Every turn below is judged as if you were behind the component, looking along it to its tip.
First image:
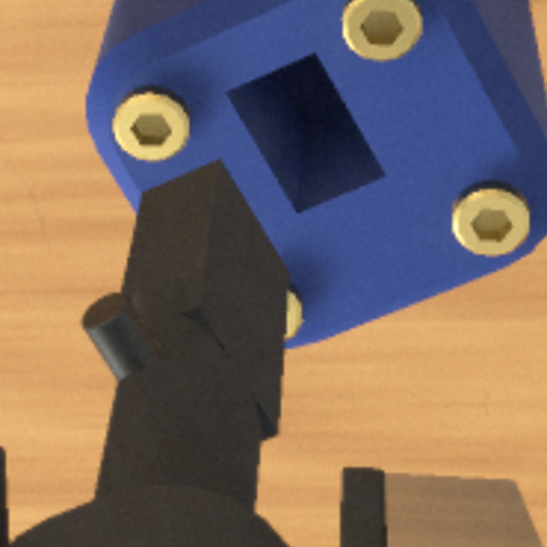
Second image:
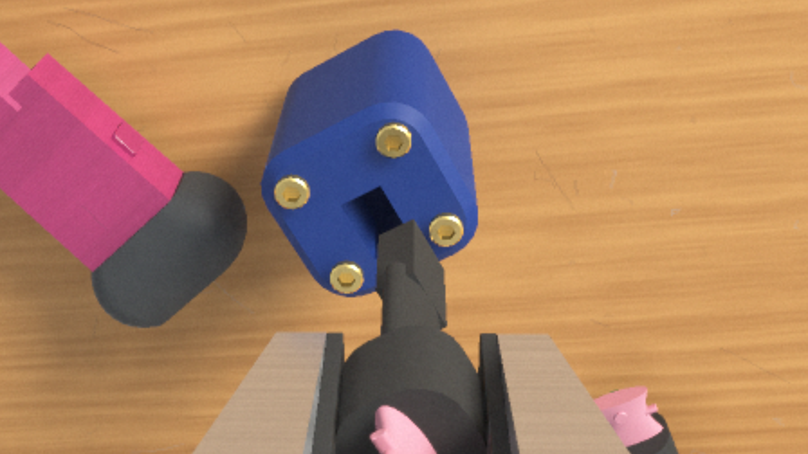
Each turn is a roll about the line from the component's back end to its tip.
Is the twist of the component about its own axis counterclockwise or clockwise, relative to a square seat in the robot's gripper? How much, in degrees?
Counterclockwise, 29°

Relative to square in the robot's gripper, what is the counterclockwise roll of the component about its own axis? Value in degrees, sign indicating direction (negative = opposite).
29
